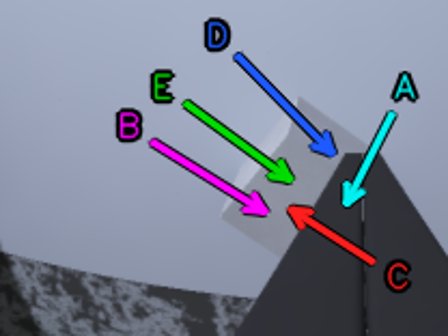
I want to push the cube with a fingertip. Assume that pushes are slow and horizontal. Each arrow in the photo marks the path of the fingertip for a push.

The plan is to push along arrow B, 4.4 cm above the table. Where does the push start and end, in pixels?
From (153, 142) to (264, 211)

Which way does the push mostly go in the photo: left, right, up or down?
right

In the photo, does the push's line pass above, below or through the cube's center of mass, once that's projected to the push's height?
Below it

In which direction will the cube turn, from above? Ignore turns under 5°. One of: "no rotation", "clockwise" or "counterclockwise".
counterclockwise
